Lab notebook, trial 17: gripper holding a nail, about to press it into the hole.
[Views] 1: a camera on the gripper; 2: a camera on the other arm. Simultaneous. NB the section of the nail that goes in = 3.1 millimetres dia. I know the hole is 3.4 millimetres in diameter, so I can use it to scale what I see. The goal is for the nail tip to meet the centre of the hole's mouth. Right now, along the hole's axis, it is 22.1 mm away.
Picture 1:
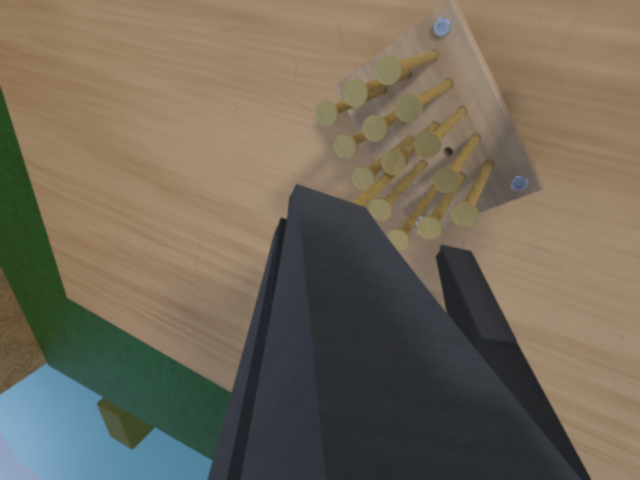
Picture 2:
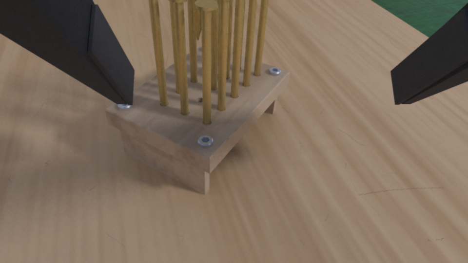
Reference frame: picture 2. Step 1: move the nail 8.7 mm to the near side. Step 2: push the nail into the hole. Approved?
Yes. It's already straight, so go ahead.
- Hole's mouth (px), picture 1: (448,151)
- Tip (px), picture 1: (407,158)
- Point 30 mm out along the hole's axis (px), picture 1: (426,178)
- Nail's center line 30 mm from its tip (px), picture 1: (373,190)
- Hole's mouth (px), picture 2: (200,99)
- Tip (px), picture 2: (197,40)
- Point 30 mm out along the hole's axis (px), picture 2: (198,30)
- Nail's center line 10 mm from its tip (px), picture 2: (197,15)
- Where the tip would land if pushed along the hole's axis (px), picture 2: (199,87)
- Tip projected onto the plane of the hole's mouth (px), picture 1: (425,141)
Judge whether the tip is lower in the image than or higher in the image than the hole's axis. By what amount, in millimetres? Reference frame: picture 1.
Higher, 2.5 mm
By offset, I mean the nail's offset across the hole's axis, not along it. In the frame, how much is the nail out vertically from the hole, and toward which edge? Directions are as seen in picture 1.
2.5 mm, toward the top edge
